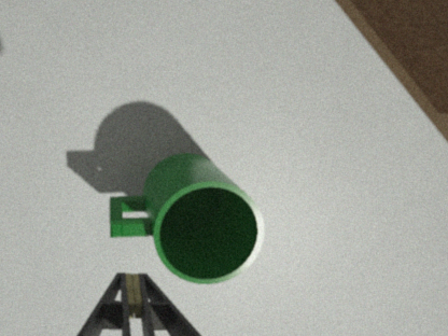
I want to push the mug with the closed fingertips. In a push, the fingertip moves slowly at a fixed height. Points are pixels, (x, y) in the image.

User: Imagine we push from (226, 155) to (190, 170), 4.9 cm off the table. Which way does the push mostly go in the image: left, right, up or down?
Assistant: left

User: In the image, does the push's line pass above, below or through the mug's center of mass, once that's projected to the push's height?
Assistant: Above it

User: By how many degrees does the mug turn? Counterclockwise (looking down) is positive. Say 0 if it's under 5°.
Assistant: 21
